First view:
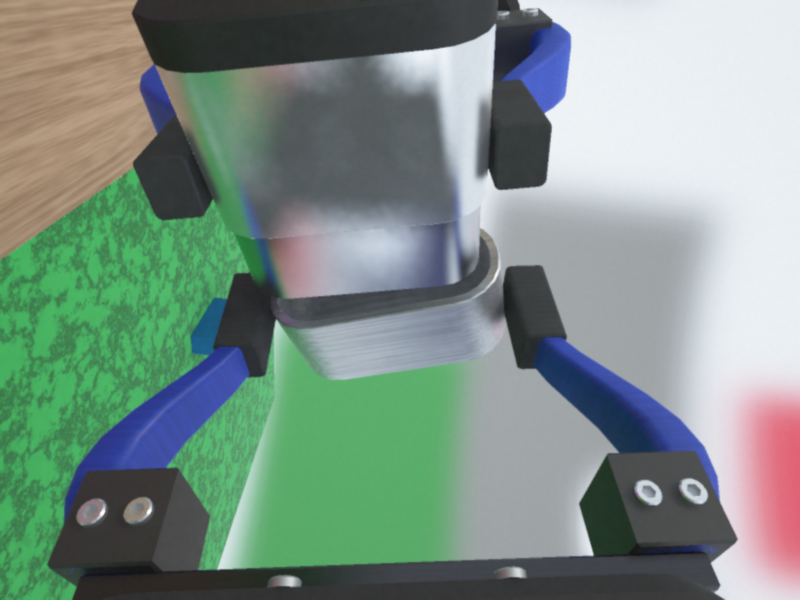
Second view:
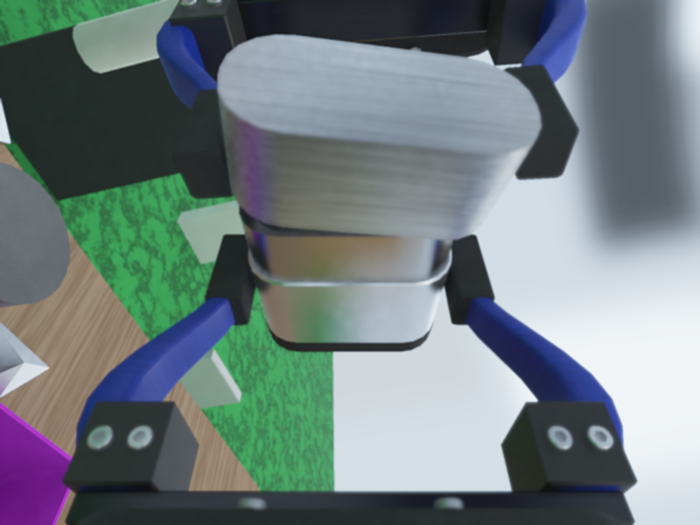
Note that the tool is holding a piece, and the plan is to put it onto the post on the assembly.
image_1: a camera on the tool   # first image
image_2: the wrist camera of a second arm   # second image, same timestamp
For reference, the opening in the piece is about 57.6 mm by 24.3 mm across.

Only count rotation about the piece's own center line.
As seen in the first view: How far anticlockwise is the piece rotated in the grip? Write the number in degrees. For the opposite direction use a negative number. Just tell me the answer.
1
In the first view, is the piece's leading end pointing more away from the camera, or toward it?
Toward
